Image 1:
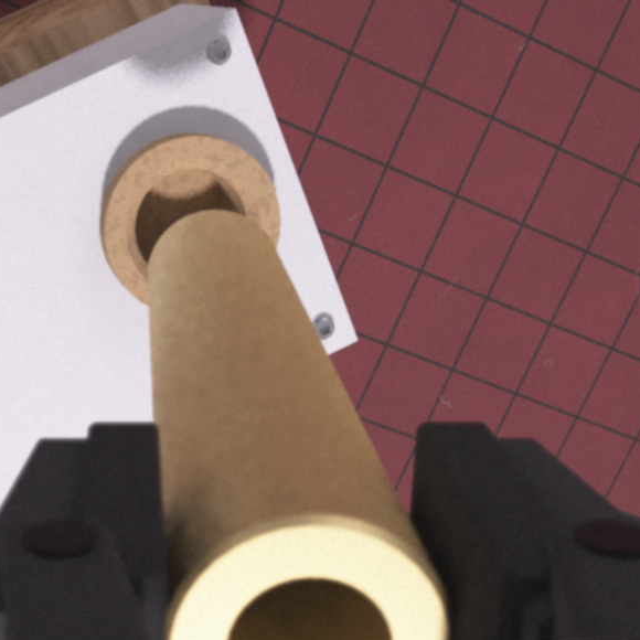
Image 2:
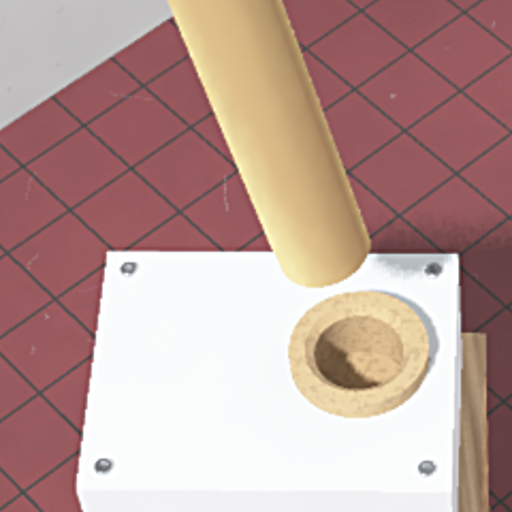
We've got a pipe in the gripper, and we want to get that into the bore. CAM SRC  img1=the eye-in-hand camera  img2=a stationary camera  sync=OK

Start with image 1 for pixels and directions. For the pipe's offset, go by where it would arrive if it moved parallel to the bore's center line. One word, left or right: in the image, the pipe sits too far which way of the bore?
left
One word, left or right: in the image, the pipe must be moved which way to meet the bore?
right
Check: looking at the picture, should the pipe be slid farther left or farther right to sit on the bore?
Farther right
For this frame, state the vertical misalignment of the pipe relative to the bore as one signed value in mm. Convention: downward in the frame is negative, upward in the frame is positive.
-0.8 mm
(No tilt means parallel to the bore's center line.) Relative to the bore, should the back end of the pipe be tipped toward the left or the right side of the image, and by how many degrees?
Toward the right side, 12 degrees
